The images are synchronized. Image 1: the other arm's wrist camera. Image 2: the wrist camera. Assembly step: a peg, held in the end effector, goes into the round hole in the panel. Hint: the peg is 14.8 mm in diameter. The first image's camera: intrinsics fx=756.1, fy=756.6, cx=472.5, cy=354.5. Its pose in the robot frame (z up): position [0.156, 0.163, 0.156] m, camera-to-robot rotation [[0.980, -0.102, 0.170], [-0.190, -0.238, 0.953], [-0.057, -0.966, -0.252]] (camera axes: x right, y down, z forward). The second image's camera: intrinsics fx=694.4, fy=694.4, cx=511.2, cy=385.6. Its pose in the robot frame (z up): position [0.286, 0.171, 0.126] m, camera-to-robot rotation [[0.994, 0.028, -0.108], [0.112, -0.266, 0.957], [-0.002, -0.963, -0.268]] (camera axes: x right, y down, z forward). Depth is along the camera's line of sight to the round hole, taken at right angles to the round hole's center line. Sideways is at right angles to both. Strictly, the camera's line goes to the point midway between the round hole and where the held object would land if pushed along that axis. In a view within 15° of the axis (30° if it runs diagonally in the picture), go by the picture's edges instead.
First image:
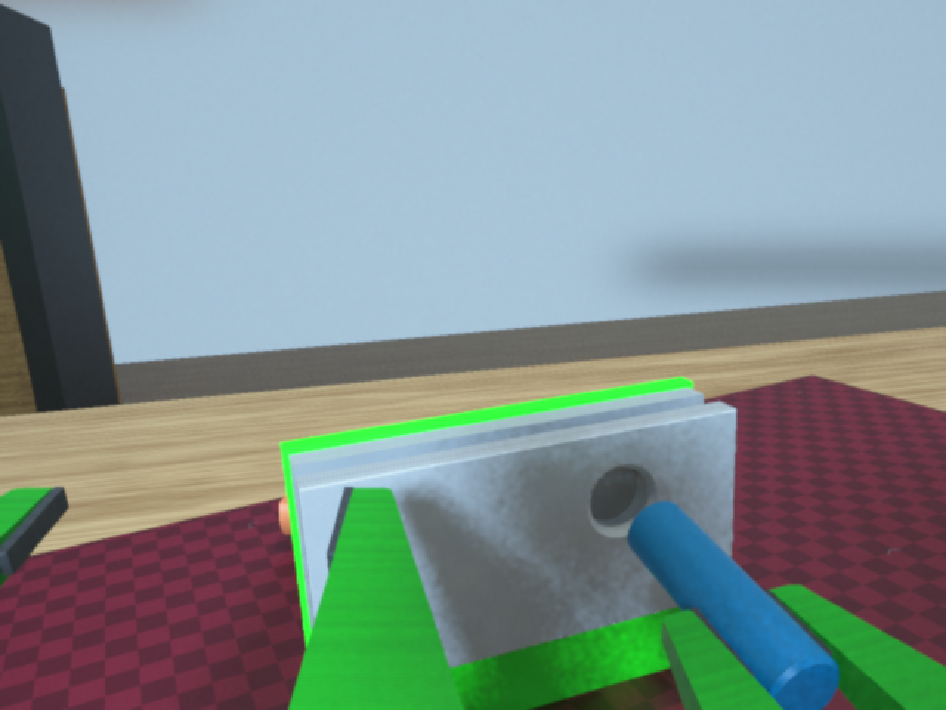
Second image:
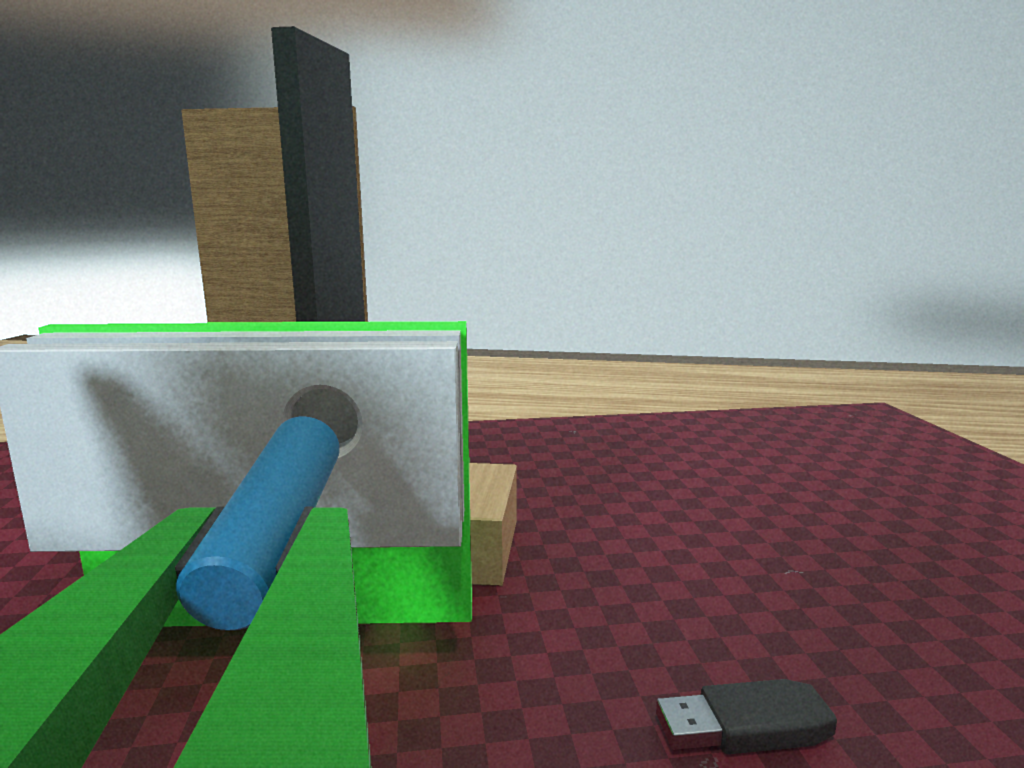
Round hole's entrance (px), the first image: x=622, y=501
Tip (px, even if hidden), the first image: x=654, y=527
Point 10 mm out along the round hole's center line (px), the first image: x=644, y=518
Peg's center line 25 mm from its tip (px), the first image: x=717, y=596
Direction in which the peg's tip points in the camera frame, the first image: [-0.30, -0.36, 0.88]
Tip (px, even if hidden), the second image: x=307, y=444
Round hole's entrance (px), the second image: x=322, y=423
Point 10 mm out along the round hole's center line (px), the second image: x=312, y=436
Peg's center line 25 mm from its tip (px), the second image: x=272, y=506
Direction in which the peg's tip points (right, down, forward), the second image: [0.00, -0.40, 0.92]
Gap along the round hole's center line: 14.4 mm
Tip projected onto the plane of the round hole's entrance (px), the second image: x=322, y=423
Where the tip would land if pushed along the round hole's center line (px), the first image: x=622, y=502
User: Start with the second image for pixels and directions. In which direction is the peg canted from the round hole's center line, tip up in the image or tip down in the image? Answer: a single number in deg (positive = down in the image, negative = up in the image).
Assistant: -8
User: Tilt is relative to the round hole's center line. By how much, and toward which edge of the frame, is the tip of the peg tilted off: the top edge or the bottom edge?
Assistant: 8° toward the top edge
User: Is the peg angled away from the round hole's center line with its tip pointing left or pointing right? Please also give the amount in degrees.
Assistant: 1° right
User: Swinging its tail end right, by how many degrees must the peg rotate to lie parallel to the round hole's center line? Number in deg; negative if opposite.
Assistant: 1
